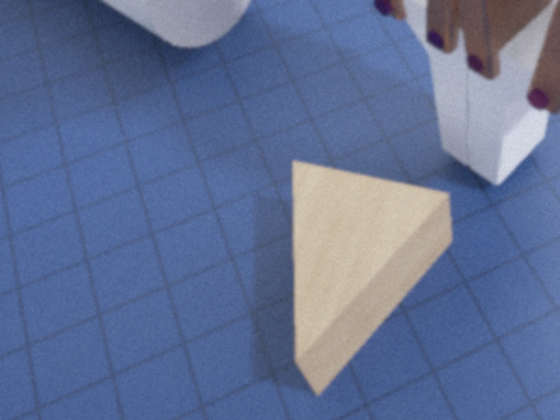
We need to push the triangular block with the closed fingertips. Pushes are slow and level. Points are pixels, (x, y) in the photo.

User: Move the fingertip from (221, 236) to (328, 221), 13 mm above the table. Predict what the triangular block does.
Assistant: It slides, and turns clockwise by about 45° (seen from above).
